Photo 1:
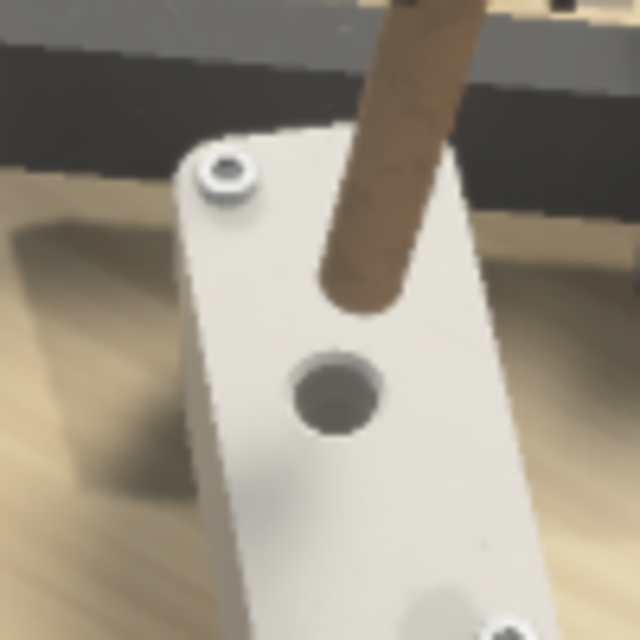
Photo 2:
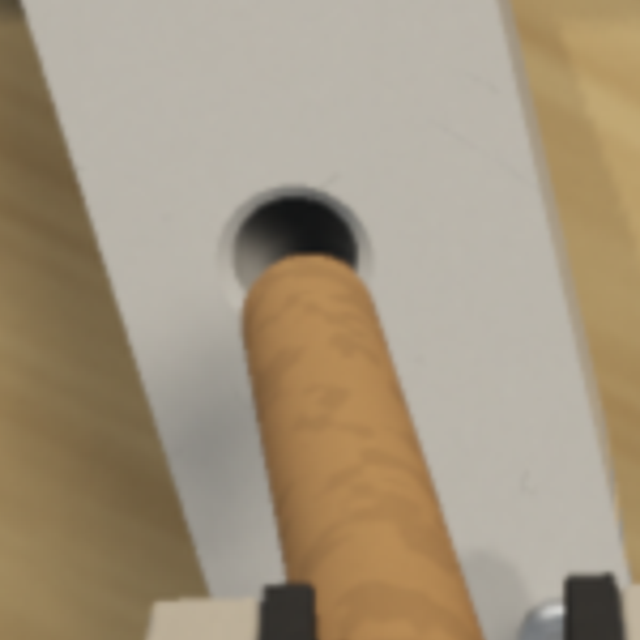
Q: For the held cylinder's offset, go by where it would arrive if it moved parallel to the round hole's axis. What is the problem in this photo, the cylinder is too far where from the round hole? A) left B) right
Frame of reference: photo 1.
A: B
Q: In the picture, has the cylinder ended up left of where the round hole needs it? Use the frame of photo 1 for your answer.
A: No
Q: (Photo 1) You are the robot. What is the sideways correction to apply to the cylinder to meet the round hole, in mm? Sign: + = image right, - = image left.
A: -2 mm
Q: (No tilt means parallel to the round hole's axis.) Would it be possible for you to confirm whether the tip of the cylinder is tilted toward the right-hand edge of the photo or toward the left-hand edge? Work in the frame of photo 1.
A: It is tilted toward the left-hand edge.
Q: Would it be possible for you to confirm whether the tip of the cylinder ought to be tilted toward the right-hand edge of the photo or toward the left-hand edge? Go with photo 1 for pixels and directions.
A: It ought to be tilted toward the right-hand edge.
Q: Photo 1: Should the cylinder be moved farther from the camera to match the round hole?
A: No
